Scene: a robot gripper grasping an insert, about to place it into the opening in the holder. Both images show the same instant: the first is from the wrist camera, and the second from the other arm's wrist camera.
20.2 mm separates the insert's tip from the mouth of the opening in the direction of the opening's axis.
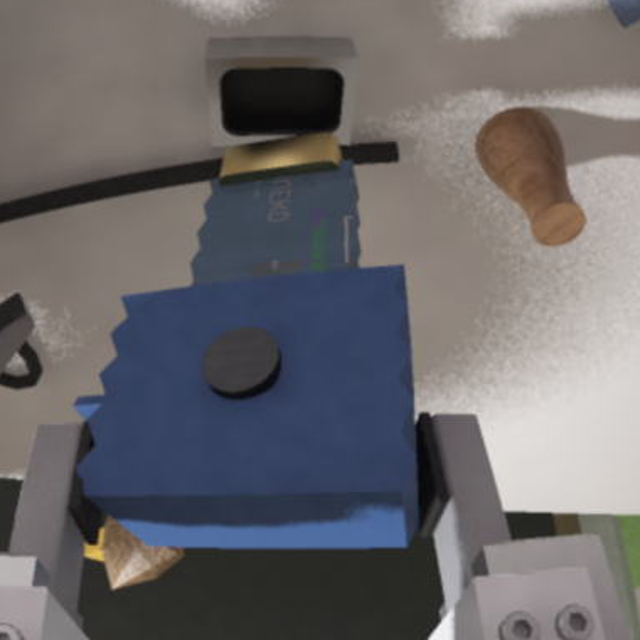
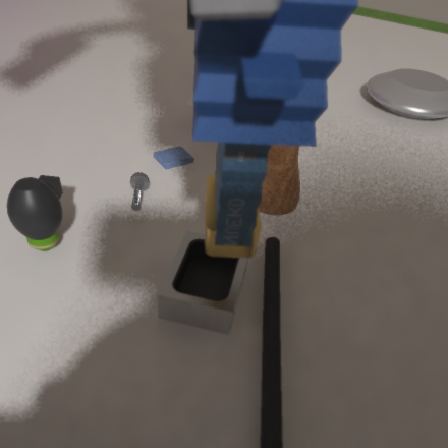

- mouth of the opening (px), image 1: [281, 102]
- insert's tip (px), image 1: [286, 164]
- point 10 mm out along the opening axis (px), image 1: [284, 122]
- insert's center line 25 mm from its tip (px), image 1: [280, 233]
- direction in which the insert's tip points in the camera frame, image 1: [0.09, -0.88, 0.46]
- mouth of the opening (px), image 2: [207, 267]
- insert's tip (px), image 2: [229, 229]
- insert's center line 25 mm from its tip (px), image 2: [236, 168]
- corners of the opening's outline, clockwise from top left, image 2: [193, 238], [239, 248], [224, 301], [172, 289]
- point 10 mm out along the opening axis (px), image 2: [209, 248]
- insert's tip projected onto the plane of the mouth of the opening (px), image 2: [223, 270]
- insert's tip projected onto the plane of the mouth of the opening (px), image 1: [282, 121]
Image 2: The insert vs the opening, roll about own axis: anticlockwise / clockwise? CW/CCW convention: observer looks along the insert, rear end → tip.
anticlockwise
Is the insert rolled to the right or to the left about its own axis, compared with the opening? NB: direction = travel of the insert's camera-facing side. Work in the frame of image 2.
right
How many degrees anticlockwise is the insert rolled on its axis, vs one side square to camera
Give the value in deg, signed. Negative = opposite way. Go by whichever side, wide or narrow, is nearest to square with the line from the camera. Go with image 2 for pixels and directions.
7
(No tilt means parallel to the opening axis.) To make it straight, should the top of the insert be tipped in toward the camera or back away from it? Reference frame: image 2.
It should be tipped 6 degrees back away from the camera.
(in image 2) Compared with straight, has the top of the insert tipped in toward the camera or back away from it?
It has tipped 6 degrees in toward the camera.
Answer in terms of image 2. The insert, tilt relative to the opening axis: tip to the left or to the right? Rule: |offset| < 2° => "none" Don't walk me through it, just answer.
none
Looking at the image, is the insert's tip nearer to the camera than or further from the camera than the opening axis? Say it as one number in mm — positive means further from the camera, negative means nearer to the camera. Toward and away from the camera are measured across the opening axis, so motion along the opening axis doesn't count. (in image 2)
-0.7
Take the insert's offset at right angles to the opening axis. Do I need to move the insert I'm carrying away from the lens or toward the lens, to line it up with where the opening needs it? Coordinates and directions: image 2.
I need to move it away from the lens.
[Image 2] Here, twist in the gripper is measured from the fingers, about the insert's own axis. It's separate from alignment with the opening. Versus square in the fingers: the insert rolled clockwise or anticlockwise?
anticlockwise
